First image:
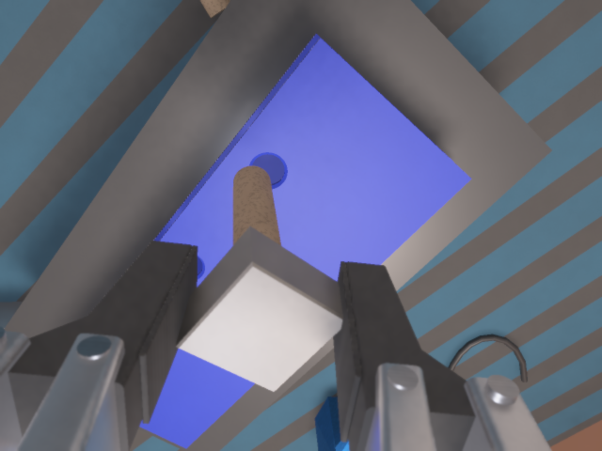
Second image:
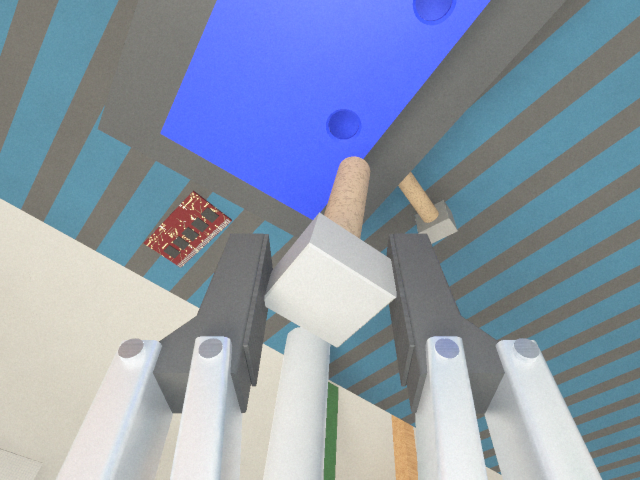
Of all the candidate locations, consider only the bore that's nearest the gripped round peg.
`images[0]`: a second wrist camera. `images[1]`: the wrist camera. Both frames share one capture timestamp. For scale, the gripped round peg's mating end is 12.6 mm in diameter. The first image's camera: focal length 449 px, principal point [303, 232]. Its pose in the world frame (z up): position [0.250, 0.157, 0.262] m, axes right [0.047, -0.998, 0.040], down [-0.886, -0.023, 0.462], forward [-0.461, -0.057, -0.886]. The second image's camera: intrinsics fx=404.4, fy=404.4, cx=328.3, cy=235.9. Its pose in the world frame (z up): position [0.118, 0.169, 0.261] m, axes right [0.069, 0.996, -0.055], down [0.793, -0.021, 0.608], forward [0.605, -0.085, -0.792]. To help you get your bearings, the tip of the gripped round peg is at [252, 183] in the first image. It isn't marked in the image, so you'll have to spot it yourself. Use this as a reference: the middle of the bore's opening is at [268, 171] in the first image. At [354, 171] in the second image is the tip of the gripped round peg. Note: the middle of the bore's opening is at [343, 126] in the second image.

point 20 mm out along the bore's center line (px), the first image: [266, 190]
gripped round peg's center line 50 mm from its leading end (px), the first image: [259, 269]
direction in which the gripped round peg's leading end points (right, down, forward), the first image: [-0.13, -0.51, 0.85]
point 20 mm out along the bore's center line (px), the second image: [342, 146]
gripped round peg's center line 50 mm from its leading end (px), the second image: [336, 247]
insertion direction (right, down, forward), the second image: [0.05, -0.61, 0.79]
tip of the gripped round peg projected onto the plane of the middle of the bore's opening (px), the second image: [354, 139]
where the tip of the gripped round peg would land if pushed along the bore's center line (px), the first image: [256, 155]
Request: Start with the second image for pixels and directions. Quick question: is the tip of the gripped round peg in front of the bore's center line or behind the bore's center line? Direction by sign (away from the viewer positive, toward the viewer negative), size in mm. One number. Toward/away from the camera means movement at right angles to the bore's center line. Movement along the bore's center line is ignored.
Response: 6.0
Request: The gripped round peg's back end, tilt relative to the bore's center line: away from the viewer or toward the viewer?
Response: toward
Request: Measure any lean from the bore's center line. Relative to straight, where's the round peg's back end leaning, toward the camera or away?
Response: It's leaning toward the camera.
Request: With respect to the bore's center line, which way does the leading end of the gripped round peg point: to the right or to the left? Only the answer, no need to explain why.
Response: right
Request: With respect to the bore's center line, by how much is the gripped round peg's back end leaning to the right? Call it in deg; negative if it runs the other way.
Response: -5.5
